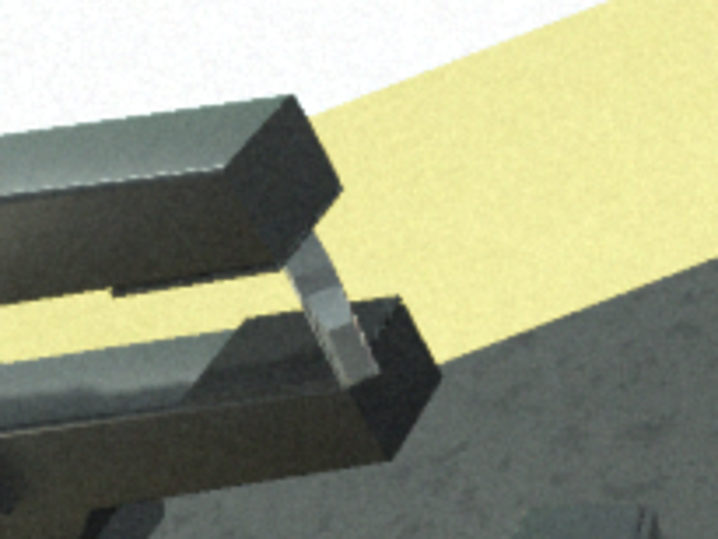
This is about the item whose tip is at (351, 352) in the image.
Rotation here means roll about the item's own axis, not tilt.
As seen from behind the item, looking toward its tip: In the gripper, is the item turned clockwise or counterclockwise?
Counterclockwise
